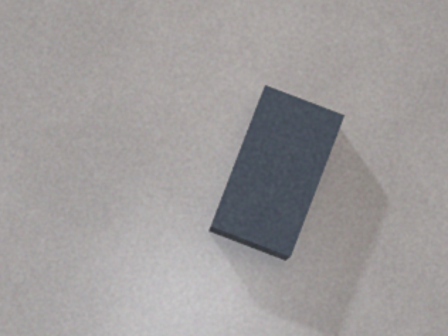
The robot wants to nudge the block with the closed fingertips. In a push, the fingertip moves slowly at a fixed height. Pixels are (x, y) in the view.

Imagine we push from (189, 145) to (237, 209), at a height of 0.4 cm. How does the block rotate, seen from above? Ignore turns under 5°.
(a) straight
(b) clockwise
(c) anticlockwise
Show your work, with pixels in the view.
In the view, it goes mostly down.
The center of mass is at (275, 174).
The push's line passes left of the center of mass.
Pushing down, left of the center of mass, turns it counterclockwise.
Answer: c
